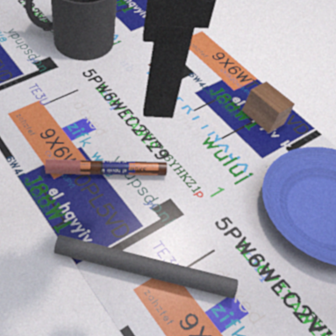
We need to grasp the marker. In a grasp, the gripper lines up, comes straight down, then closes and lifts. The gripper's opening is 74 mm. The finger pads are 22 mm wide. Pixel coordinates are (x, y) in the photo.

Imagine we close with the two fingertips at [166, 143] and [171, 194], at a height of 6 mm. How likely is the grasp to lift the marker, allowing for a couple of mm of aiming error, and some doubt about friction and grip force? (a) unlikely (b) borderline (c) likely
c
